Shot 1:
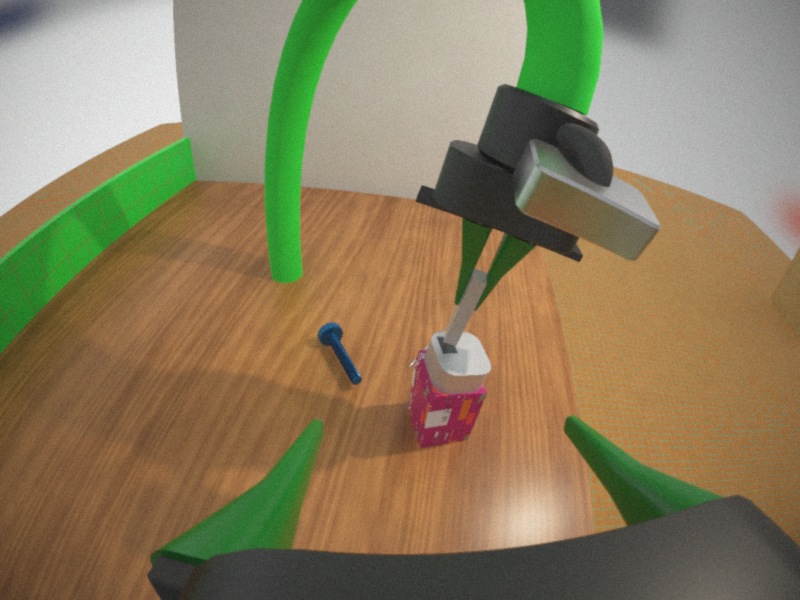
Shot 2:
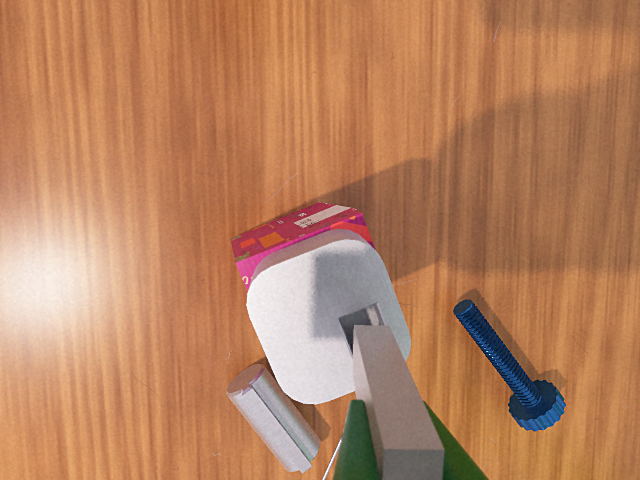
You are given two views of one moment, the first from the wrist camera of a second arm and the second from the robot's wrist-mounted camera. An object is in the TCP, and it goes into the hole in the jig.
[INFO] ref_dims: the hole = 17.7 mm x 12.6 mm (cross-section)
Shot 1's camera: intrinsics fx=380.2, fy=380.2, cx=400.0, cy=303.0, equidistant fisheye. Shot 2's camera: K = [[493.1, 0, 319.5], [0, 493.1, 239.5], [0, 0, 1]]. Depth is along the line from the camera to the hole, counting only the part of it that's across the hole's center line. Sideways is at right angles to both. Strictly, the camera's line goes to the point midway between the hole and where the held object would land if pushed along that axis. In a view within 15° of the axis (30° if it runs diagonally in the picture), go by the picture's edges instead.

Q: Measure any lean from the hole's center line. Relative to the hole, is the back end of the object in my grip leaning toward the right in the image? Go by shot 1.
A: Yes
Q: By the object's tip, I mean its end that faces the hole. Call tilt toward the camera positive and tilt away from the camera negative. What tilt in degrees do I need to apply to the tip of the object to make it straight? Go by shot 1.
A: -1.6°
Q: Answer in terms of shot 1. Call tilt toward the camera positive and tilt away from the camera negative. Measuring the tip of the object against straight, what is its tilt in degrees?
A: +1.6°
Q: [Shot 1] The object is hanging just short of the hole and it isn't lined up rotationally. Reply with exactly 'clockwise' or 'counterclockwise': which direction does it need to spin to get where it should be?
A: counterclockwise
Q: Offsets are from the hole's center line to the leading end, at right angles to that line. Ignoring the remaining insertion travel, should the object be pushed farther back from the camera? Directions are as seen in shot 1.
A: No.
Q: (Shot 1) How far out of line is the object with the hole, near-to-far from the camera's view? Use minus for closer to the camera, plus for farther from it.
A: +1.3 mm
